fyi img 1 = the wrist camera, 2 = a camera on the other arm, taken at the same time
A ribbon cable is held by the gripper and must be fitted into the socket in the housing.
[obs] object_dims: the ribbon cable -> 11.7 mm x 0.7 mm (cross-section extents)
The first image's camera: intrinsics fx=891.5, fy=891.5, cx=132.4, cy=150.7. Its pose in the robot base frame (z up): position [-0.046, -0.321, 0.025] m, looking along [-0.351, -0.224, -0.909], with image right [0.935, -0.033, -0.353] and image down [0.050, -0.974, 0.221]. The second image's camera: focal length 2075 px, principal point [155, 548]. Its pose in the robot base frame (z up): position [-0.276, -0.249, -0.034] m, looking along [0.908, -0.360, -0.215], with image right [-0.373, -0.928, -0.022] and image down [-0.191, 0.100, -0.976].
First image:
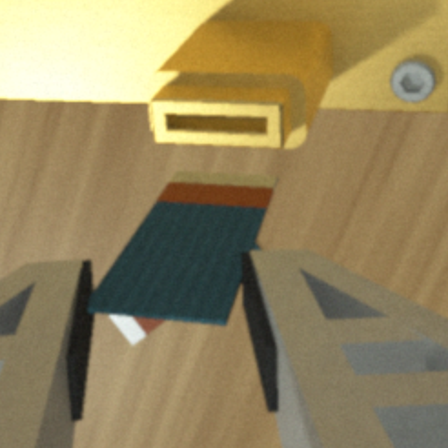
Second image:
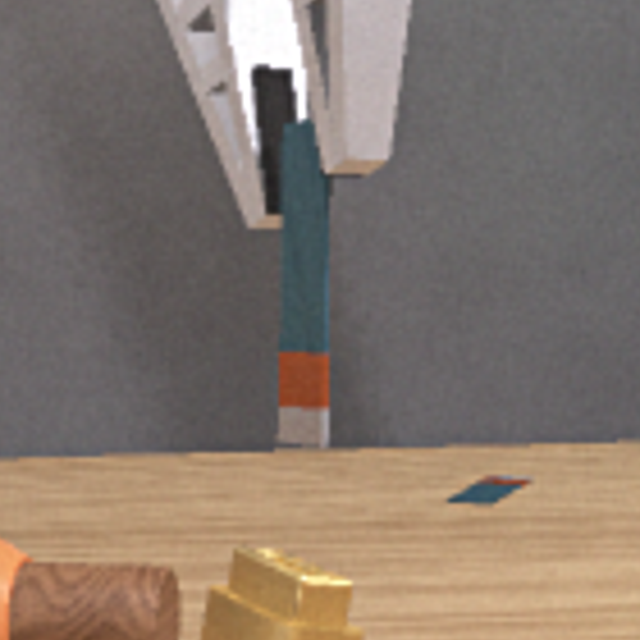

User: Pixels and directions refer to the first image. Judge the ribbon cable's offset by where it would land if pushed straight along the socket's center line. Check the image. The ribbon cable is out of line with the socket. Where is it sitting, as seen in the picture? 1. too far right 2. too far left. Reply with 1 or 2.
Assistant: 1
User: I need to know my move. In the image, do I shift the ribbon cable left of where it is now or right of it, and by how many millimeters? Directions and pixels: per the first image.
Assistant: Left of it, 5 mm
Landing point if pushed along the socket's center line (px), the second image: [282, 556]
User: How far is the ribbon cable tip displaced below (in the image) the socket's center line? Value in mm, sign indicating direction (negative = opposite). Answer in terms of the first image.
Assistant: 0
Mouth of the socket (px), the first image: [215, 124]
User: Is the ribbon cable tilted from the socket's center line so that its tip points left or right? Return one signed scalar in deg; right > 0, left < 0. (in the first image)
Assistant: -4
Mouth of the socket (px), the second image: [292, 563]
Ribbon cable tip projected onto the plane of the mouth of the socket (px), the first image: [251, 132]
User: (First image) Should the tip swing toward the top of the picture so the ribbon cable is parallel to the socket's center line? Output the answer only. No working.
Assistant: Yes
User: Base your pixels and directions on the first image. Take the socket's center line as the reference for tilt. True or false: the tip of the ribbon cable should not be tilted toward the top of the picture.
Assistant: False
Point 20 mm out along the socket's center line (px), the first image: [167, 194]
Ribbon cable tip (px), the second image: [302, 444]
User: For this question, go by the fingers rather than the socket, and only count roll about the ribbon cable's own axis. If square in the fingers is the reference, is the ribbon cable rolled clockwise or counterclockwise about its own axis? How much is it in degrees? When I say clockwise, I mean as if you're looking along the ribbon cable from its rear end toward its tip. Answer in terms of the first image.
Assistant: Clockwise, 2 degrees
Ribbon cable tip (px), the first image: [226, 176]
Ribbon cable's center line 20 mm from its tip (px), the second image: [304, 260]
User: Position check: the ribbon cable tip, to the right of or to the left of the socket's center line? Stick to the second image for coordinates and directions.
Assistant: Left
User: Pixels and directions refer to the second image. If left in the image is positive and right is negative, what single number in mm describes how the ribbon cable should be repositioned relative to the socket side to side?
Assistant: -1 mm
